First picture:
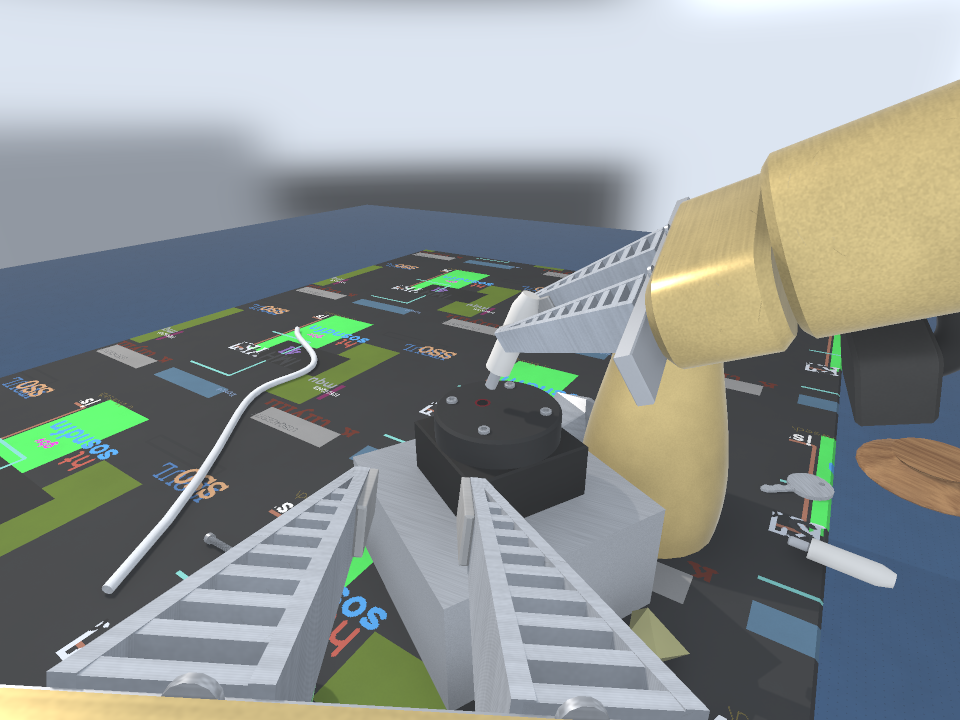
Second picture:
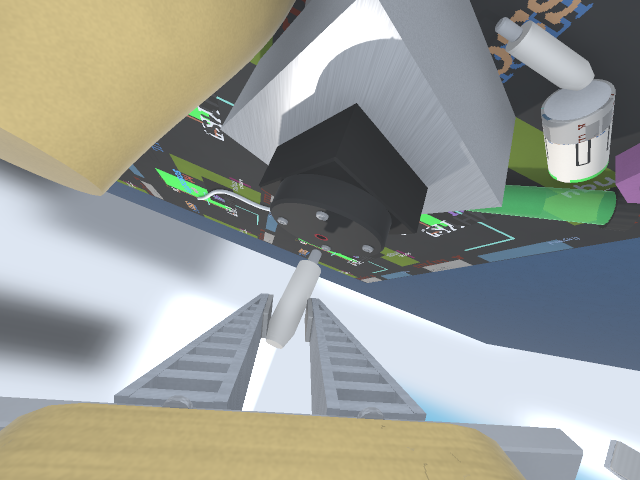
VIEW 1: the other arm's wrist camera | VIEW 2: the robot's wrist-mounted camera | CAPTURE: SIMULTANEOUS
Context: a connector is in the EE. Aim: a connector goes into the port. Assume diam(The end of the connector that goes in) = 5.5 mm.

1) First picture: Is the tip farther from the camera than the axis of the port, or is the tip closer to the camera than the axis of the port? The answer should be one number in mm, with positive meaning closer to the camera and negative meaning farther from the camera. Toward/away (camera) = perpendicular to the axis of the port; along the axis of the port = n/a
2
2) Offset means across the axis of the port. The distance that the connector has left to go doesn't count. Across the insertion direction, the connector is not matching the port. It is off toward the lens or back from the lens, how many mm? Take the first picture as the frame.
Toward the lens, 2 mm.
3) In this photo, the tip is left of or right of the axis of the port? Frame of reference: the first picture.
Right
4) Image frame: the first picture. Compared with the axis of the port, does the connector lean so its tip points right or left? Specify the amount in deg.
21° left
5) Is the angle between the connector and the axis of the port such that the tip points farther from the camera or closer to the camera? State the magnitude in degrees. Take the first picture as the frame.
5° farther
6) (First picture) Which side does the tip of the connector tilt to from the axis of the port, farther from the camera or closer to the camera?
Farther
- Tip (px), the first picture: x=489, y=387
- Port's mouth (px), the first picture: x=482, y=402
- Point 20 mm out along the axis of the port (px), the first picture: x=482, y=366
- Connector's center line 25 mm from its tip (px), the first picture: x=508, y=344
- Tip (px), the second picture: x=317, y=251
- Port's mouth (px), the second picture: x=321, y=237
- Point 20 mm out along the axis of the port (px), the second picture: x=308, y=270
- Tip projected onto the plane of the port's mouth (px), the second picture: x=323, y=235
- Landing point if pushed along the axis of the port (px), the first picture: x=489, y=405
